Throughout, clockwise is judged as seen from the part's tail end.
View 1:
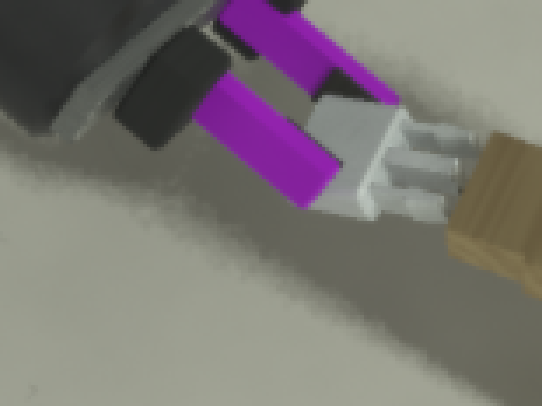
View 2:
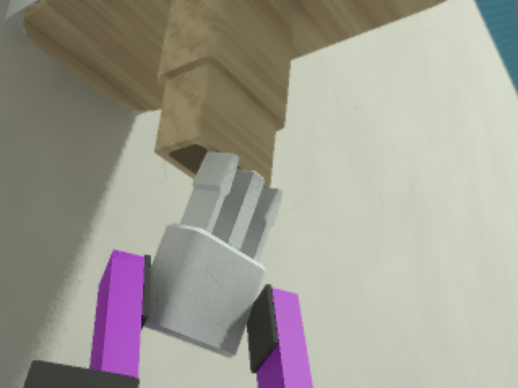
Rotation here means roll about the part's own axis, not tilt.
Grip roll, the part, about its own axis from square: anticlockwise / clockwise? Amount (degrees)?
clockwise, 29.8°
